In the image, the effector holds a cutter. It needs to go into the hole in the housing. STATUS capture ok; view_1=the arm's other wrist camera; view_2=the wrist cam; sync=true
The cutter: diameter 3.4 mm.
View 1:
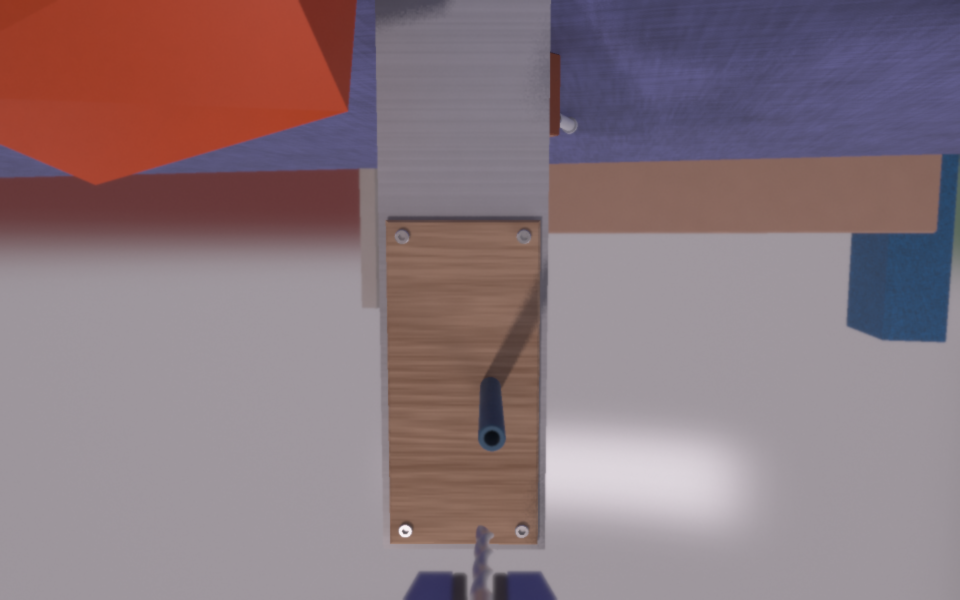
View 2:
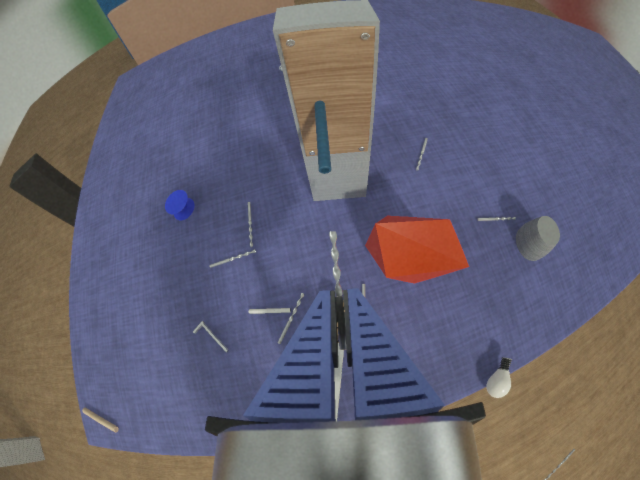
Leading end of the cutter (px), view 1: (485, 531)
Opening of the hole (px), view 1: (491, 438)
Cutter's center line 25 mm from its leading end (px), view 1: (482, 588)
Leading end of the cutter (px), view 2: (332, 231)
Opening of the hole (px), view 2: (325, 170)
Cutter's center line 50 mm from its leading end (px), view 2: (342, 343)
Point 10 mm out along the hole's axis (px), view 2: (326, 186)
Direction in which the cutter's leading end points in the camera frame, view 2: [-0.08, -0.97, 0.23]
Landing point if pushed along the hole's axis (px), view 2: (327, 163)
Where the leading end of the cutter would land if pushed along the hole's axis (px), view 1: (485, 461)
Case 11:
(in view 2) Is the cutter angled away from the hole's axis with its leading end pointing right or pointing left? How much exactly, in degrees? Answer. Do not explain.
Left, 1°
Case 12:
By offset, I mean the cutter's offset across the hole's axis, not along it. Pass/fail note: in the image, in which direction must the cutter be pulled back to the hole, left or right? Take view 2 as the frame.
Left
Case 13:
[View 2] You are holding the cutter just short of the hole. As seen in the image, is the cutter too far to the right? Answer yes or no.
Yes
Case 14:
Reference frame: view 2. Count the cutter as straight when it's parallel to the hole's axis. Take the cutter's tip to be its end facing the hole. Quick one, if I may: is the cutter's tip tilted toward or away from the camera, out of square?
Toward
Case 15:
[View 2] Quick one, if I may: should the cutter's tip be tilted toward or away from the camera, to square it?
Away
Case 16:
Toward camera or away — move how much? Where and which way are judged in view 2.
5.8 mm away from the camera.
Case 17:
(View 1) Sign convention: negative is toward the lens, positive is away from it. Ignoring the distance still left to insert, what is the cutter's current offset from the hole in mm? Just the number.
5.7
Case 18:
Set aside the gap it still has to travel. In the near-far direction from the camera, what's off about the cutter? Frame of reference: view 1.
It's too far from the camera.
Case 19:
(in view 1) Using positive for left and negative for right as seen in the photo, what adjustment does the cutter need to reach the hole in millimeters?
-1.7 mm
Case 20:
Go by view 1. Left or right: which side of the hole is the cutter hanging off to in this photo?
left
